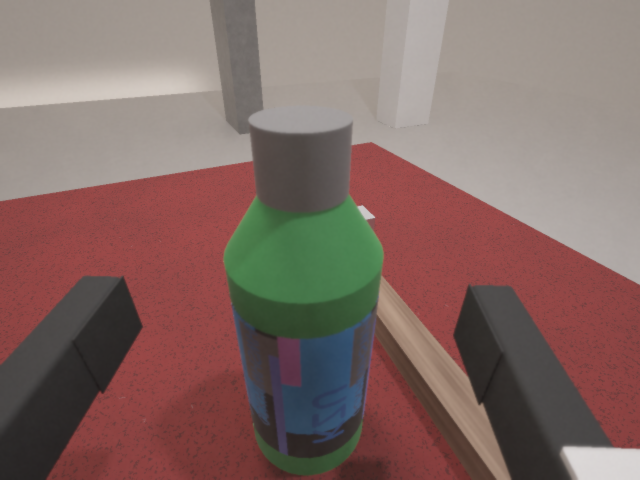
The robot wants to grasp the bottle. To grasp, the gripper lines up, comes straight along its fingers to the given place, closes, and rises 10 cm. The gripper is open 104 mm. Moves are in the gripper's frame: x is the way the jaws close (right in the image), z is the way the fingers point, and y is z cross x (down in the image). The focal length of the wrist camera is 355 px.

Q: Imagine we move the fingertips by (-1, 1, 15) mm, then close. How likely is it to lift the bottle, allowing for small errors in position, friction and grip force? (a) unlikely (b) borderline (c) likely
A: c

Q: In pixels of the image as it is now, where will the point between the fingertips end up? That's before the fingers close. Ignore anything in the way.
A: (295, 279)

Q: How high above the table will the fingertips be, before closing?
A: 87 mm
